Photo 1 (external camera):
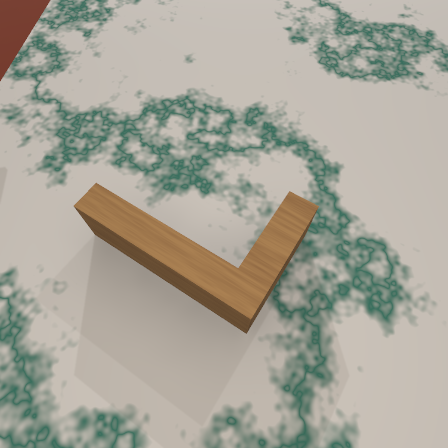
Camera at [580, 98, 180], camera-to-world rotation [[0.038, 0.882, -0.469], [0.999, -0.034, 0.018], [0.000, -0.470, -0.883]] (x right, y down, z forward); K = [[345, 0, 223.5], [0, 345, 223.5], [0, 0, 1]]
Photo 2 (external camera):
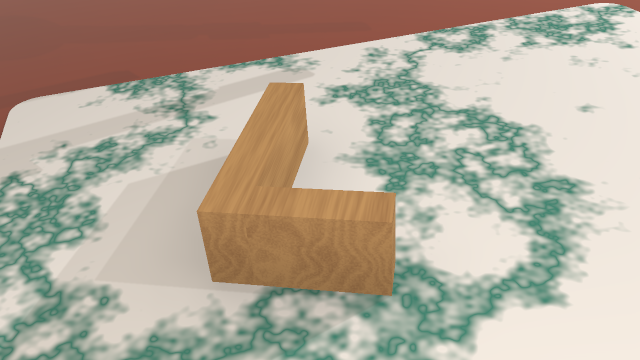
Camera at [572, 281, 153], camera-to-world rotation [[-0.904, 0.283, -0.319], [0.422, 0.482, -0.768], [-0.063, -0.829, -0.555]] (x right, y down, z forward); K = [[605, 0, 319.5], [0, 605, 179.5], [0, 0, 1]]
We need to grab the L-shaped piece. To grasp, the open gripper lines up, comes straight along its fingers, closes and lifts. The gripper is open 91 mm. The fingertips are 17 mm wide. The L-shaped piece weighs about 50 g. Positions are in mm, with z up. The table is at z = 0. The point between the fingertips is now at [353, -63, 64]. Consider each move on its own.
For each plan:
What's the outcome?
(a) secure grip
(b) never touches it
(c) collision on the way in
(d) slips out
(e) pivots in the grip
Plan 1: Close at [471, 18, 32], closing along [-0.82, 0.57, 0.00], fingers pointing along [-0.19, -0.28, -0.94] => b
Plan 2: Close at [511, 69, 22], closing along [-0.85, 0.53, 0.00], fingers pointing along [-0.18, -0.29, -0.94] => a
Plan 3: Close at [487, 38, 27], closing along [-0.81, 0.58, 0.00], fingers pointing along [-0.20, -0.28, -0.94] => a
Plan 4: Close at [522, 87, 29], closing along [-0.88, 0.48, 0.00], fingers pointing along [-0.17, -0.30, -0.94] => a
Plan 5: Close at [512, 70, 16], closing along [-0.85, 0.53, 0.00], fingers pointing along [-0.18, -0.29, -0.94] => a
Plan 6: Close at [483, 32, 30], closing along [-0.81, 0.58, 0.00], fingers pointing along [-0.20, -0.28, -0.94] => a
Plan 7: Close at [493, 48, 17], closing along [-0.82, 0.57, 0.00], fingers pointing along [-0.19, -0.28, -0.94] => a
